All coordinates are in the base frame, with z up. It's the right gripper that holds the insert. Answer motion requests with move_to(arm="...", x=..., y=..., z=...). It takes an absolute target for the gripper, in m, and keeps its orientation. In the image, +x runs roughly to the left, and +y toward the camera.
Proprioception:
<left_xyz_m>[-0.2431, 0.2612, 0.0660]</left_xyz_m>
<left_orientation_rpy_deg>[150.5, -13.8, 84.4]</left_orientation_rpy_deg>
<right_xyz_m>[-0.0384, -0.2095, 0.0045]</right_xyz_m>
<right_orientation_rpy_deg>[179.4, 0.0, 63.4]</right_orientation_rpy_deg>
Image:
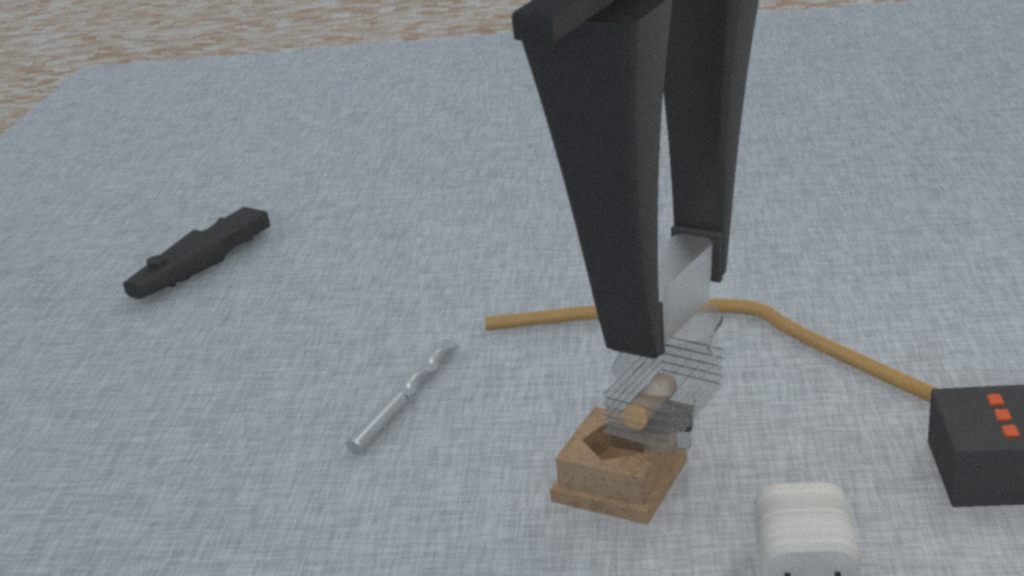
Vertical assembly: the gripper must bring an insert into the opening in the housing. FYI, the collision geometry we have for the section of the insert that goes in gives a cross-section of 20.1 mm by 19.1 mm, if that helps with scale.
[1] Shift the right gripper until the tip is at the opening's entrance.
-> move_to(arm="right", x=-0.0242, y=-0.2114, z=0.0033)

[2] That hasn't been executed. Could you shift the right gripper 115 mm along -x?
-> move_to(arm="right", x=-0.1534, y=-0.2095, z=0.0045)
